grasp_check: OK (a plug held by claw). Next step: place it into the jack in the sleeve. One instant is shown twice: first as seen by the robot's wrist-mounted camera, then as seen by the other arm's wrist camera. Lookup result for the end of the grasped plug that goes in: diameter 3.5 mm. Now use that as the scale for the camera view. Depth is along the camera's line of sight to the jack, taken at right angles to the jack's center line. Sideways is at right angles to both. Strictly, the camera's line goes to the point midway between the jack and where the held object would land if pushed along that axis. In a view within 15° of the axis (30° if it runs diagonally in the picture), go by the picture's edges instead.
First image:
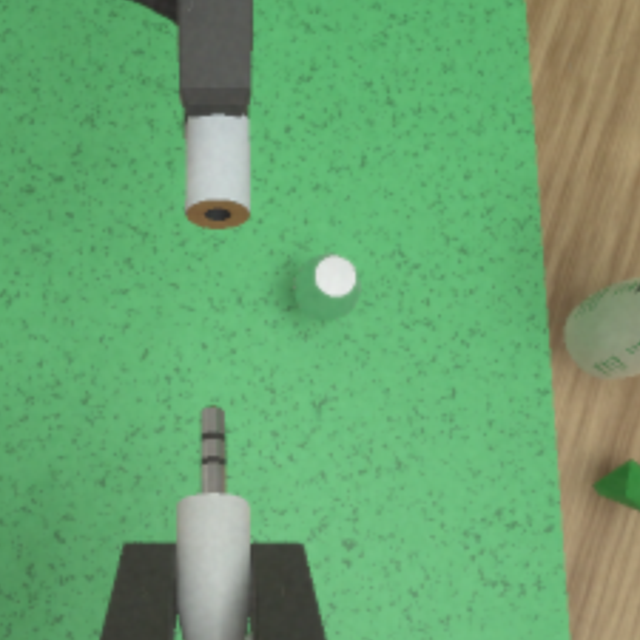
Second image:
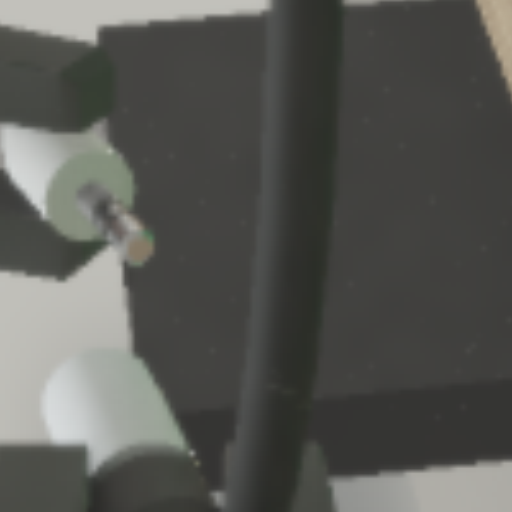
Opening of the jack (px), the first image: (217, 214)
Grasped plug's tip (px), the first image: (212, 408)
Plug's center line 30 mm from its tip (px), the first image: (213, 628)
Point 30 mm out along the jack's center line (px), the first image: (217, 419)
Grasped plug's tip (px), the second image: (139, 249)
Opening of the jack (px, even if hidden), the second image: (98, 398)
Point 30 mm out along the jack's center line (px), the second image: (29, 246)
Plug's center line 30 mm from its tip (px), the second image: (40, 142)
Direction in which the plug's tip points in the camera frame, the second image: [0.36, 0.24, -0.90]
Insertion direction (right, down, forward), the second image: [0.25, 0.26, -0.93]
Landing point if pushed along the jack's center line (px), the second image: (214, 377)
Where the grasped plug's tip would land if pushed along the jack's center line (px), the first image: (213, 244)
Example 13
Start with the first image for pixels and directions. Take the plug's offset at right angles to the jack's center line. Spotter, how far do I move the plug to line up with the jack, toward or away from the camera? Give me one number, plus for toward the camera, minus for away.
+9.7 mm
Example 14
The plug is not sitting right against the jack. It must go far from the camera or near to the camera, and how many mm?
Near to the camera, by 9.7 mm.
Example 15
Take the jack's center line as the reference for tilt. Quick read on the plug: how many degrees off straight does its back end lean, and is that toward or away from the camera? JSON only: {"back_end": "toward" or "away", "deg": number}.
{"back_end": "toward", "deg": 7}
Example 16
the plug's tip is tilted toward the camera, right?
no
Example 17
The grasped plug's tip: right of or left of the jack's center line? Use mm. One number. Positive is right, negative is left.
-0.6
